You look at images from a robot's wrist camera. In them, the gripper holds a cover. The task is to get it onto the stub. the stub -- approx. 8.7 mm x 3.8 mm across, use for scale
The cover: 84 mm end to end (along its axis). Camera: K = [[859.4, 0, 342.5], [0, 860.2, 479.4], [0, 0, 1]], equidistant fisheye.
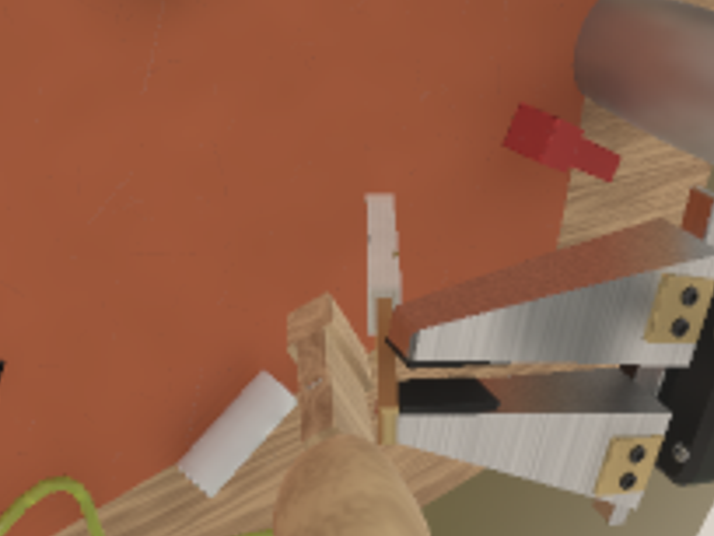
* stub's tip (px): (388, 429)
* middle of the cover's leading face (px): (326, 333)
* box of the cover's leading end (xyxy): [285, 290, 367, 375]
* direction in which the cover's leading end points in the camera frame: [-0.07, -0.53, 0.84]
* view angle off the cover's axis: 23°
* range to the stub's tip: 16.8 cm
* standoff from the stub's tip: 7.9 mm
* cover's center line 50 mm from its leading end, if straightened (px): (310, 519)
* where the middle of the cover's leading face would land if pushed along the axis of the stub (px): (328, 313)

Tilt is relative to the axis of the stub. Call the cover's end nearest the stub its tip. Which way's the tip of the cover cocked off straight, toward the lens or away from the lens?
Away

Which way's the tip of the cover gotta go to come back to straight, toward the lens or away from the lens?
Toward

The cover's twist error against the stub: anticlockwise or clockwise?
The twist error is anticlockwise.

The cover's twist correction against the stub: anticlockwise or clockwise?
The twist correction is clockwise.

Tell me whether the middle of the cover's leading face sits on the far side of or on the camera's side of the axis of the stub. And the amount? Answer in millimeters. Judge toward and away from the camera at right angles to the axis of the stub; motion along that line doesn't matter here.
camera's side, 24.7 mm

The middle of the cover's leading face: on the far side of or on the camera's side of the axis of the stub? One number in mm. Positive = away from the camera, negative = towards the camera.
-24.7

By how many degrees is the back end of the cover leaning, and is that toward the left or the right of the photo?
5°, toward the right.
